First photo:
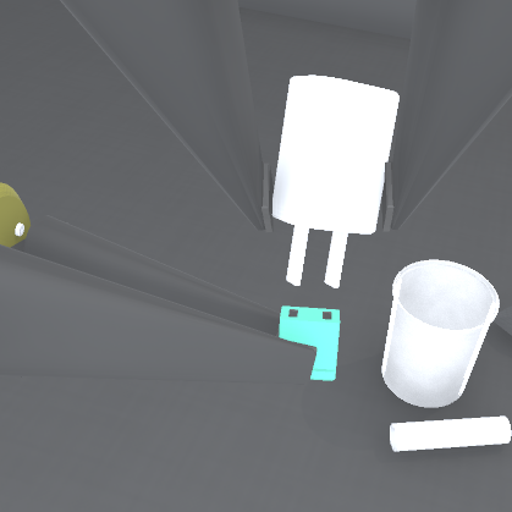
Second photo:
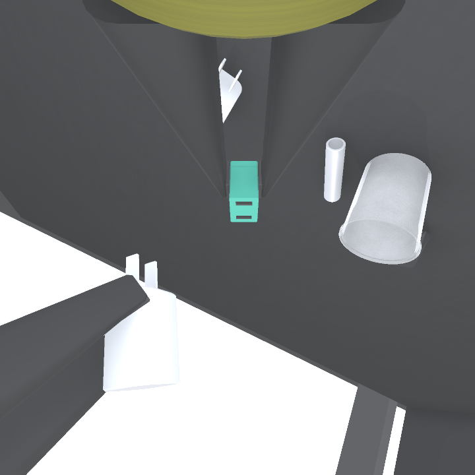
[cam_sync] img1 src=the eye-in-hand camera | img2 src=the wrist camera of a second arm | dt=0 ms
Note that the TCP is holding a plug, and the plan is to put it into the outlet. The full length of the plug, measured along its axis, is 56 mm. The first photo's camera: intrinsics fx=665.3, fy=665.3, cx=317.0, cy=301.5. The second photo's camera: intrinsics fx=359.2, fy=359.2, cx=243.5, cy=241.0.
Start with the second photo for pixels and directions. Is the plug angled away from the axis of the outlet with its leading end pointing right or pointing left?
Left
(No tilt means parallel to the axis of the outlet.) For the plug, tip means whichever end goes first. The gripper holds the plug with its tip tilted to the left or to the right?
The tip is tilted to the left.
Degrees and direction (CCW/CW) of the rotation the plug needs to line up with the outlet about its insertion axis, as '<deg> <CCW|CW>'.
27 CW
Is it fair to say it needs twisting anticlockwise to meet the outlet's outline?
No
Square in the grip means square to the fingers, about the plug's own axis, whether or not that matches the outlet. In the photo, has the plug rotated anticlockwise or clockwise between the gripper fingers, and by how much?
It has rotated 28° anticlockwise between the fingers.
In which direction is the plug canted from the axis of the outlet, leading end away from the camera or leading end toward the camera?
Toward
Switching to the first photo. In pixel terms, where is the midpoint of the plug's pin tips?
(312, 284)
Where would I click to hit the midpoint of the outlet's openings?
(310, 314)
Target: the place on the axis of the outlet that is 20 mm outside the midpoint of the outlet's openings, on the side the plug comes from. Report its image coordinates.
(313, 263)
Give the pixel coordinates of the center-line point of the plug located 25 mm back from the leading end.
(326, 199)
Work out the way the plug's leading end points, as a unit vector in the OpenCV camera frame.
[-0.16, 0.96, 0.22]
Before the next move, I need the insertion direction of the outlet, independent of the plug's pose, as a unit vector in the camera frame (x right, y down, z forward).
[-0.07, 0.94, 0.34]
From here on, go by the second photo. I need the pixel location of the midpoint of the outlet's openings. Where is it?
(243, 210)
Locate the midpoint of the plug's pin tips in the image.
(141, 259)
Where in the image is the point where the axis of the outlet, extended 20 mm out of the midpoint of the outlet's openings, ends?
(243, 245)
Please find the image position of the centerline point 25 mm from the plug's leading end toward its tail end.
(142, 311)
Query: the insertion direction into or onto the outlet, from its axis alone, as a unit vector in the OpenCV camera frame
[0.00, -0.88, 0.48]
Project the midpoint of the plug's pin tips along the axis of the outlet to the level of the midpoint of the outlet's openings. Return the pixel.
(149, 210)
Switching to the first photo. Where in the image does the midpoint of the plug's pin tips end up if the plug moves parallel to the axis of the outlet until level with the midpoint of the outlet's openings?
(306, 369)
